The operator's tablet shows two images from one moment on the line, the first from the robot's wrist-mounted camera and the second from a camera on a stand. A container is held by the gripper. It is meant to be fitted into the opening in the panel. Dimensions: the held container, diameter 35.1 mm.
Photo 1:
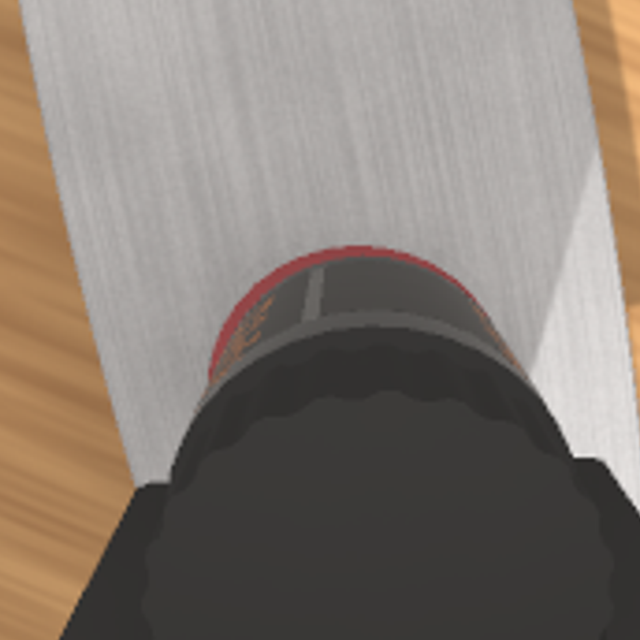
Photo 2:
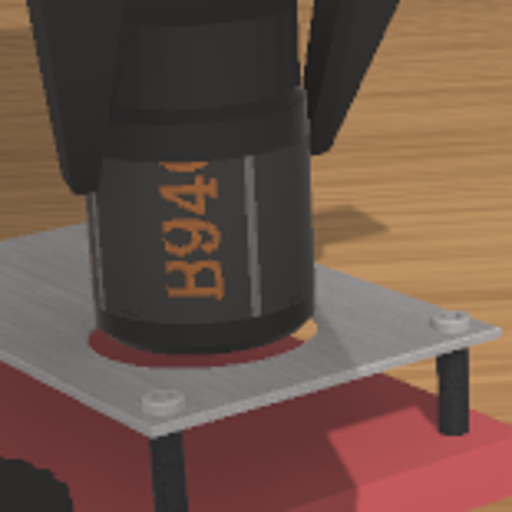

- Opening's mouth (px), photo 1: [358, 398]
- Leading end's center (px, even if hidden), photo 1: [365, 397]
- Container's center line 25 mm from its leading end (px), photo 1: [370, 479]
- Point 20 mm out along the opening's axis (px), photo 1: [360, 459]
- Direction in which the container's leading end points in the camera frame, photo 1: [0.00, -0.16, 0.99]
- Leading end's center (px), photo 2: [206, 323]
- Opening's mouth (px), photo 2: [202, 325]
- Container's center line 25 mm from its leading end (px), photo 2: [196, 169]
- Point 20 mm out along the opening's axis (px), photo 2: [194, 203]
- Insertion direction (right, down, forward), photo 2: [0.05, 0.93, 0.36]
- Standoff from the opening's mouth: 0 mm
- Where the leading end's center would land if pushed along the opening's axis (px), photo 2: [206, 324]
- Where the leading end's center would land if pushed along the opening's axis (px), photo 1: [364, 397]
